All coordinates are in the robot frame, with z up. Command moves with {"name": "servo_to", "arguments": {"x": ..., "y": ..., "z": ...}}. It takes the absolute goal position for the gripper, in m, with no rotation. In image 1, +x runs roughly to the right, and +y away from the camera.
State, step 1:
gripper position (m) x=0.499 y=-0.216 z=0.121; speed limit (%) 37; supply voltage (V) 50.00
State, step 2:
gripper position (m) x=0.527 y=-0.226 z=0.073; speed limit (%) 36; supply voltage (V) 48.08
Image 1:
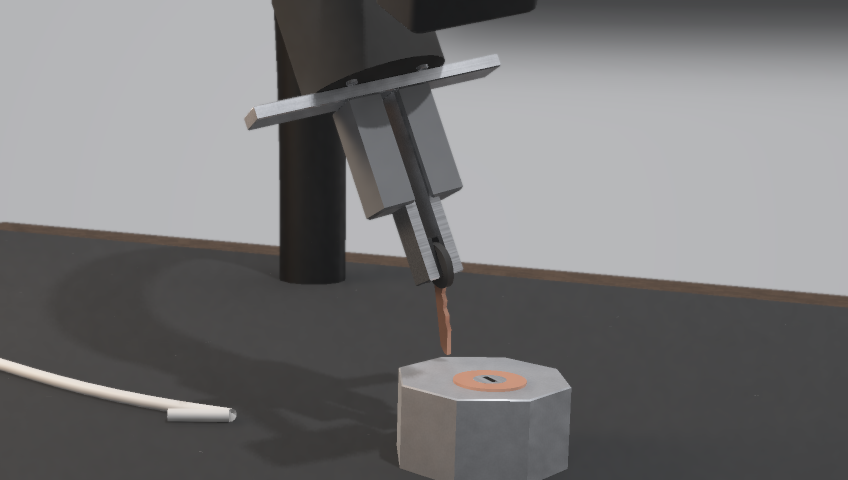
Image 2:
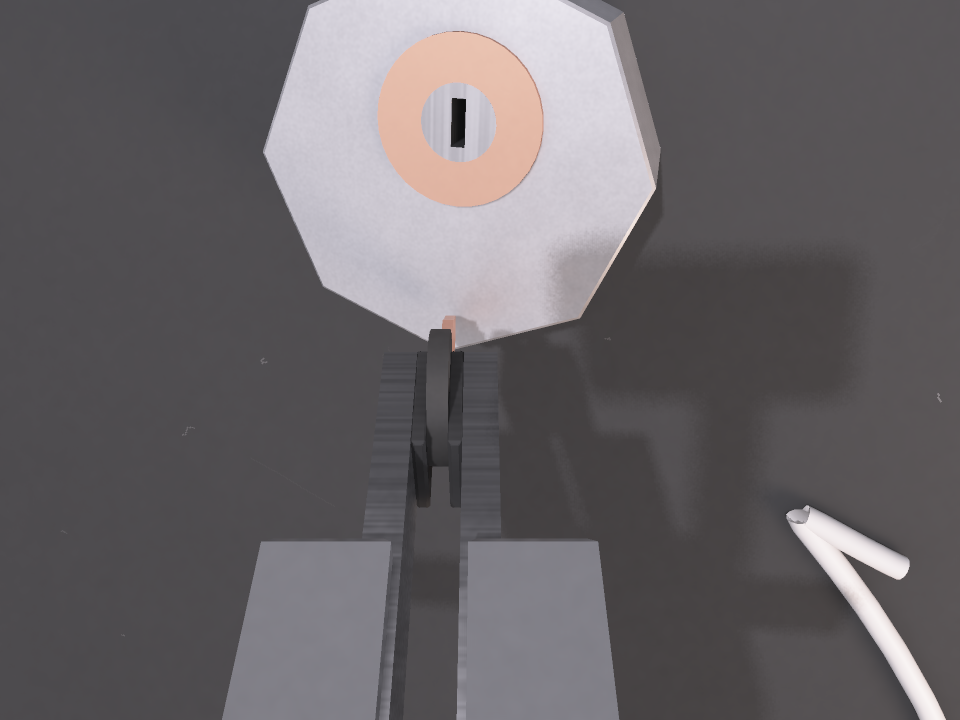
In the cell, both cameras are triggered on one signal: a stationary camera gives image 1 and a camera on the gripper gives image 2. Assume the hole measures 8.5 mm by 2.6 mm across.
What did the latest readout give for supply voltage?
48.08 V
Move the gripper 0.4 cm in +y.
{"name": "servo_to", "arguments": {"x": 0.527, "y": -0.222, "z": 0.073}}
